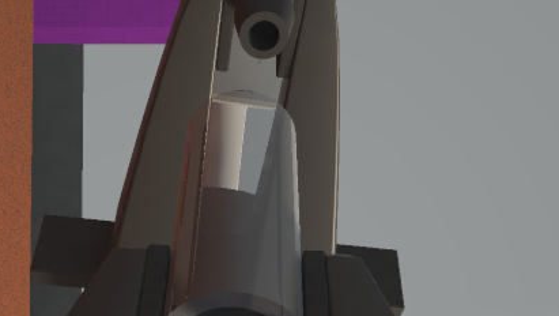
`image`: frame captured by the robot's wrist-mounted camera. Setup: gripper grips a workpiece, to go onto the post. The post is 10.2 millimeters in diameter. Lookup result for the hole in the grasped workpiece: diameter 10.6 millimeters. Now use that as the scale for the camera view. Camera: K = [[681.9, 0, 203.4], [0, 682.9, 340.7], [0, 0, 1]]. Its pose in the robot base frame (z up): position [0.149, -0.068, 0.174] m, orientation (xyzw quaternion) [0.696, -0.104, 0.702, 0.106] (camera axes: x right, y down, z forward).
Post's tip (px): (263, 36)
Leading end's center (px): (240, 138)
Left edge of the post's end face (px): (239, 36)
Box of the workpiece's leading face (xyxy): [187, 89, 295, 182]
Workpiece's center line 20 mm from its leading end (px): (236, 239)
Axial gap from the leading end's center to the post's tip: 28.1 mm
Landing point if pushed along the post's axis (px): (245, 35)

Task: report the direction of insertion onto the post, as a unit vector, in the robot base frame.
[0.82, 0.56, 0.06]

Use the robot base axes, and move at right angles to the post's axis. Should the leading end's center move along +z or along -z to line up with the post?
+z

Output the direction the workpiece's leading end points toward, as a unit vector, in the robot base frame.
[0.82, 0.56, 0.06]

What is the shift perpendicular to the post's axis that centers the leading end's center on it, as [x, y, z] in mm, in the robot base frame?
[-0.2, -0.1, 3.0]
